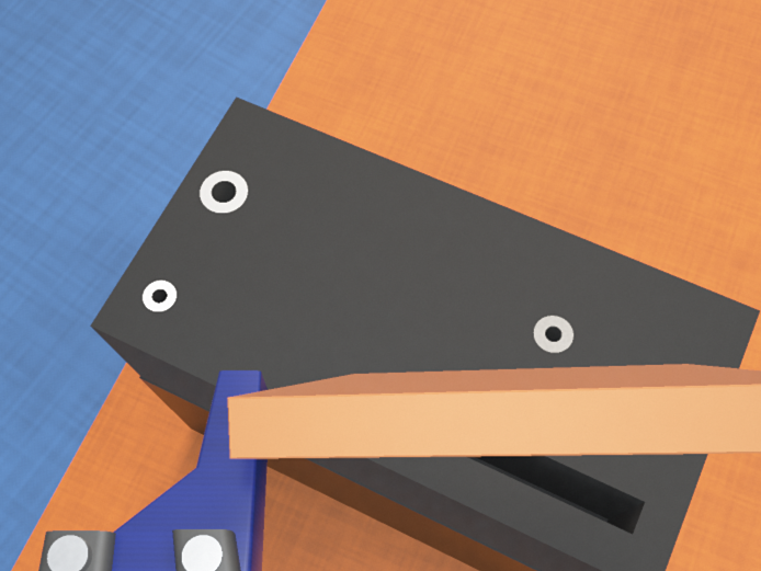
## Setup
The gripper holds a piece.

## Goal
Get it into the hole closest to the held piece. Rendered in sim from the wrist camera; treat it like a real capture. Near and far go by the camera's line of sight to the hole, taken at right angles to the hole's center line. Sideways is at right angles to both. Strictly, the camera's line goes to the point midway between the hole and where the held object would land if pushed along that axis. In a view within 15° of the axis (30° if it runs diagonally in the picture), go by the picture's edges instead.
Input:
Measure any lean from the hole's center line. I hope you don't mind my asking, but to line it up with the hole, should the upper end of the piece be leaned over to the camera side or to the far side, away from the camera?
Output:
Far side
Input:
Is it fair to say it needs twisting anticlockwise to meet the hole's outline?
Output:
No
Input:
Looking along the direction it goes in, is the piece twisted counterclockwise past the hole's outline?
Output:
Yes.
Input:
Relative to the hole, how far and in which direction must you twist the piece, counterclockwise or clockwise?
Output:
Twist it 26° clockwise.
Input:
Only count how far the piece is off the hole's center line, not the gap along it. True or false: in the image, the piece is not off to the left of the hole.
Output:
False
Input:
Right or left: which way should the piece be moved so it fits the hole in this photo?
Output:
right
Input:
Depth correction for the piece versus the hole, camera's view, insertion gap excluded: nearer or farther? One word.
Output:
nearer
